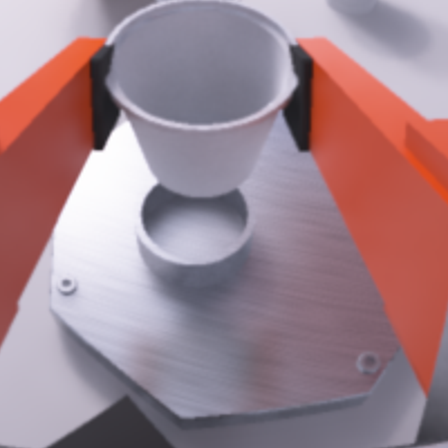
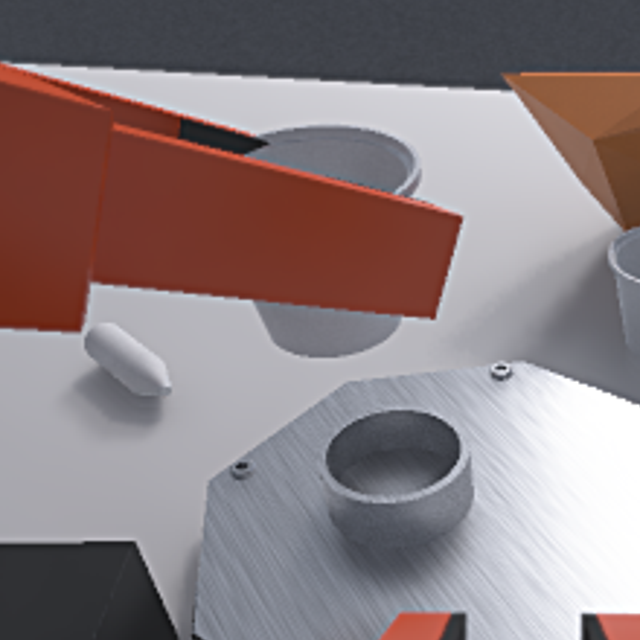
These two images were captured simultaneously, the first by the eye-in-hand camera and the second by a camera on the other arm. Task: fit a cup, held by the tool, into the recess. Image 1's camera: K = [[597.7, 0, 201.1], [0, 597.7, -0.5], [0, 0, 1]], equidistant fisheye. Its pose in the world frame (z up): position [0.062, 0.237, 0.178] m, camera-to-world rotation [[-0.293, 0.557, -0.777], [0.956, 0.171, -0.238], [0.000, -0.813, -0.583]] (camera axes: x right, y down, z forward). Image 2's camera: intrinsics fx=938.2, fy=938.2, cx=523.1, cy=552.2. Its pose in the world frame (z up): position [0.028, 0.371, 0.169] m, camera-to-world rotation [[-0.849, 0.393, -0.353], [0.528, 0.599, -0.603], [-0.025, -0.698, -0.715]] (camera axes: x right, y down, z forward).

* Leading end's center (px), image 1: (201, 151)
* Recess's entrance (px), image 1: (194, 212)
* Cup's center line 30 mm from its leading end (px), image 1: (201, 55)
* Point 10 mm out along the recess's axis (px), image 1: (193, 193)
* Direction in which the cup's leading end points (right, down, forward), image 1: [0.00, 0.81, 0.58]
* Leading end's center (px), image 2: (335, 320)
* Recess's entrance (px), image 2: (393, 451)
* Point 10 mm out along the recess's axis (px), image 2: (388, 417)
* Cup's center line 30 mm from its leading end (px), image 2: (306, 170)
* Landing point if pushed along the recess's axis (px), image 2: (365, 478)
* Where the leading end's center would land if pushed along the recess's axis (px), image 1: (201, 243)

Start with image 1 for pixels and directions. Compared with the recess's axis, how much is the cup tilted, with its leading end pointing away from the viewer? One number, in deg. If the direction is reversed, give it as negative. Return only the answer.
0

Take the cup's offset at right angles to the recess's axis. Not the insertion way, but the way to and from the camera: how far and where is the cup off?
10.9 mm too close to the camera

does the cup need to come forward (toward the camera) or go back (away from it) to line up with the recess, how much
back, 10.9 mm

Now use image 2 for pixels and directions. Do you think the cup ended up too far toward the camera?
Yes

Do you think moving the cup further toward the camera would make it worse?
Yes
